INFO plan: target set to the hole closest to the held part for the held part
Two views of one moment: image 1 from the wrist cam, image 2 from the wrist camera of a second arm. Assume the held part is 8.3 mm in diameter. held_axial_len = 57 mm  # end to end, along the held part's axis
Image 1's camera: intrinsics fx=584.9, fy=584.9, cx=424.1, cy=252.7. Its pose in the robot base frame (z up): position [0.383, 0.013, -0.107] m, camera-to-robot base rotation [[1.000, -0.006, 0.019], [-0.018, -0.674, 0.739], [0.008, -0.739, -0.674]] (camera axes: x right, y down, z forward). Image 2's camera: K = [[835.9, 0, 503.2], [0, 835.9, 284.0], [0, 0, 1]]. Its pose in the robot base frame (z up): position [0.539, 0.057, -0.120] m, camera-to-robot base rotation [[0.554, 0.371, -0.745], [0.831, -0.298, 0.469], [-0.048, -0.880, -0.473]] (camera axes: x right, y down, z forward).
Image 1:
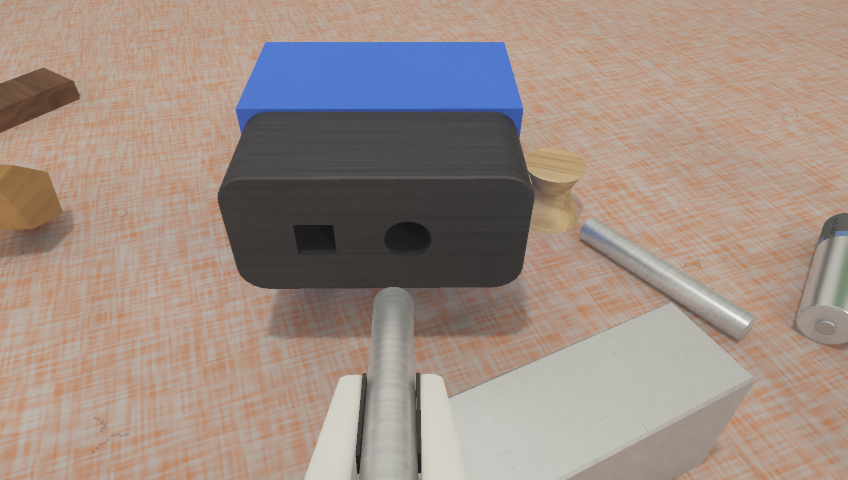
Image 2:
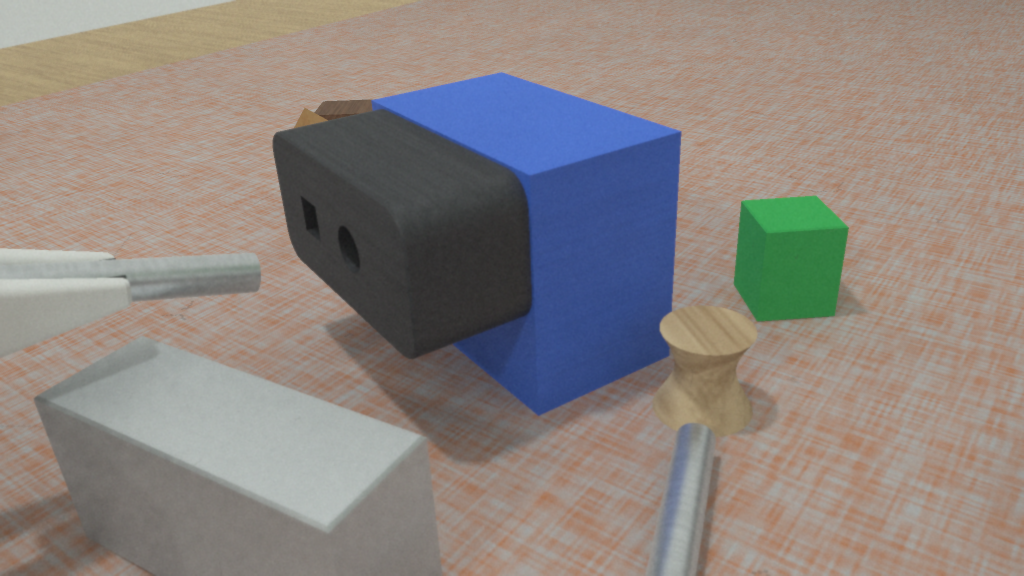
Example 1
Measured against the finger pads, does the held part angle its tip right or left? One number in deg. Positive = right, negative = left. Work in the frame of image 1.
-1
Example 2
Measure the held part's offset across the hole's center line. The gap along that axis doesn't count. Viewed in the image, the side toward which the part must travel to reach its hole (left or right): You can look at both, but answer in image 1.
Right
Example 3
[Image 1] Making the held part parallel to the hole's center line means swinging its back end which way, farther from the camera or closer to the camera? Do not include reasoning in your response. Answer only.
farther
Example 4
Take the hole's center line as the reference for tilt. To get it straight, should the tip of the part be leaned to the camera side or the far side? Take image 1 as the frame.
Lean it 15° to the camera side.
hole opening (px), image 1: [407, 239]
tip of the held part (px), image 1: [393, 303]
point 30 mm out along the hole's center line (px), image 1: [407, 339]
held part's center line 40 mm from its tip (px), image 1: [389, 449]
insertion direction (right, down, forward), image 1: [-0.02, -0.67, 0.74]
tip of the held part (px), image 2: [254, 272]
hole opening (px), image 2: [348, 249]
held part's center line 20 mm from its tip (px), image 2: [153, 279]
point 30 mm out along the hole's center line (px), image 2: [211, 291]
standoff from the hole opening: 20.3 mm
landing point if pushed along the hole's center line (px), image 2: [343, 245]
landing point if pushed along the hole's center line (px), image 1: [395, 240]
